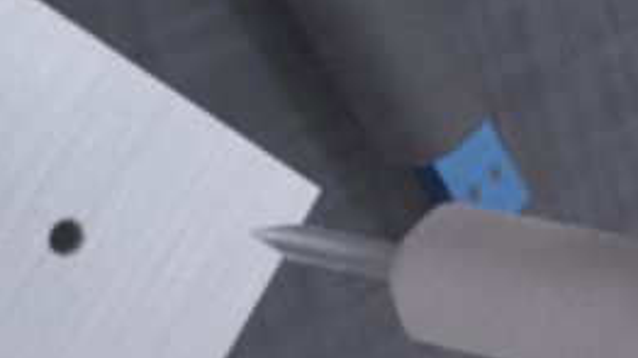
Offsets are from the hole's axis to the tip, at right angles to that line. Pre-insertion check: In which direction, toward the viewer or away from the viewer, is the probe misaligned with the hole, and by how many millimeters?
Away from the viewer, 1 mm
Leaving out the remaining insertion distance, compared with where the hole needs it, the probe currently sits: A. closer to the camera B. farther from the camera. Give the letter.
B
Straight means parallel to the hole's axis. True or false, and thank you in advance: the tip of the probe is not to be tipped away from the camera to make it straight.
False
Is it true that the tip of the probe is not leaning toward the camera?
No
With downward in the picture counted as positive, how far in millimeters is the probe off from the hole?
-3 mm
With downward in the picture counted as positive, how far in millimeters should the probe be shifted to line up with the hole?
+3 mm
